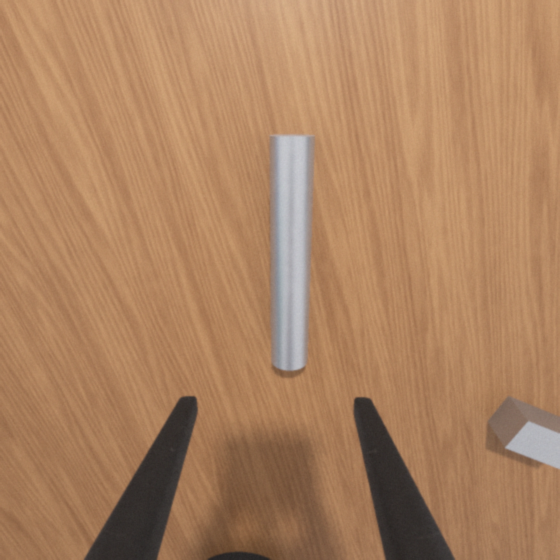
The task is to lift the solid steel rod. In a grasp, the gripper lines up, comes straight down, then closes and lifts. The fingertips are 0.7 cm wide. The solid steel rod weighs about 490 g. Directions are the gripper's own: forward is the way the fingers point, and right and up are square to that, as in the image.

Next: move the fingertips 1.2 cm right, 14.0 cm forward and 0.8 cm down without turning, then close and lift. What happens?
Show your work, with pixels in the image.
Open fingertips: (266, 258) and (336, 258)
Their height above the table: 1.0 cm
Way in: clear.
The fingers overlap it by 1.4 cm from their tips.
Width at the pads: 2.3 cm
Once gripped, the pads press on it head-on.
Weight: about 490 g
Center of mass: (290, 260), 0.0 cm horizontally from the middle of where it's gripped
The pads can hold that.
Answer: It's held firmly, and lifts cleanly.

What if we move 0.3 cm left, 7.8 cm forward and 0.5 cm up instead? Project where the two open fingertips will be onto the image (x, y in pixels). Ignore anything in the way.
(225, 278) and (320, 278)

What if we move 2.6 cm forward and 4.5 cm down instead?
(220, 457) and (334, 458)

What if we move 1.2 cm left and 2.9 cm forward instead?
(180, 346) and (305, 346)

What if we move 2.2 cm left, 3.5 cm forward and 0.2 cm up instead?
(155, 333) and (275, 334)

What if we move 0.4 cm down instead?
(198, 416) and (352, 417)

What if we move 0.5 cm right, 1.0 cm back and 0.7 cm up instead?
(205, 408) and (380, 409)

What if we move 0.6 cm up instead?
(195, 385) and (355, 386)

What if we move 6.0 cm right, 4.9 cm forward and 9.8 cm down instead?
(360, 503) and (450, 503)
